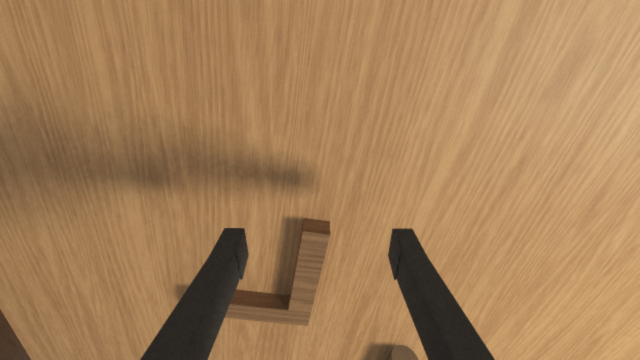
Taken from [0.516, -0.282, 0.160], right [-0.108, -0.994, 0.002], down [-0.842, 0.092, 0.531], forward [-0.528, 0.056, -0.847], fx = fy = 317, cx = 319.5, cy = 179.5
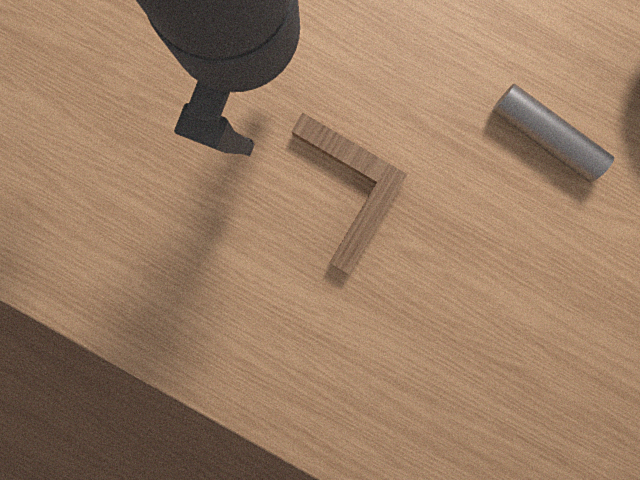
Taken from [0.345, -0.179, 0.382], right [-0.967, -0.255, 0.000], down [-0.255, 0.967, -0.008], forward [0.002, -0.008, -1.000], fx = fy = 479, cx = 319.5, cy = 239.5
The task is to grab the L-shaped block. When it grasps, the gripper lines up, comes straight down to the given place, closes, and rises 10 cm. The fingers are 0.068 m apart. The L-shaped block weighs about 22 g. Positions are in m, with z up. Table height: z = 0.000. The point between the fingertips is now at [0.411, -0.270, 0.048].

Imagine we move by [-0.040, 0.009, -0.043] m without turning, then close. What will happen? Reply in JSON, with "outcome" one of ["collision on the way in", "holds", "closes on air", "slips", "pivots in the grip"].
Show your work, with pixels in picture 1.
Open fingertips: [259, 242] and [363, 242]
Their height above the table: 0.005 m
Way in: clear.
The fingers overlap it by 0.008 m from their tips.
Width at the pads: 0.019 m
Once gripped, the pads press on it head-on.
Weight: about 22 g
Center of mass: [276, 289], 0.053 m horizontally from the middle of where it's gripped
The pads can hold that.
Answer: {"outcome": "holds"}

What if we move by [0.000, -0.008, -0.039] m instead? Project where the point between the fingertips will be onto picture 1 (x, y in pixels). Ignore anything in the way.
[332, 193]

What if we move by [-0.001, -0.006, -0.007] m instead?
[331, 233]

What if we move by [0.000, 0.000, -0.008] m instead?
[318, 231]
